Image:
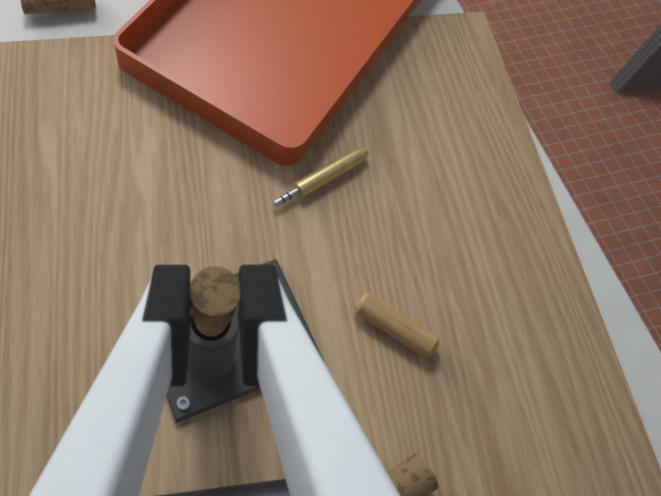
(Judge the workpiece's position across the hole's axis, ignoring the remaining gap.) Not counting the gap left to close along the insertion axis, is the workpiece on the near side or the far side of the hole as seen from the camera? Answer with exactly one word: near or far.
near
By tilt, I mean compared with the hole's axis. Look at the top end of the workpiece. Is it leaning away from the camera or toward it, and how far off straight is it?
Toward the camera, 5 degrees
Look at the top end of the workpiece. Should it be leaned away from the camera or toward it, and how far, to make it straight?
Away from the camera, 5 degrees
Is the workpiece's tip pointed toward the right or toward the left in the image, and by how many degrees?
Toward the left, 2°
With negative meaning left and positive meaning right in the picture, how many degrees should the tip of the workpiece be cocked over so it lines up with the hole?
2°
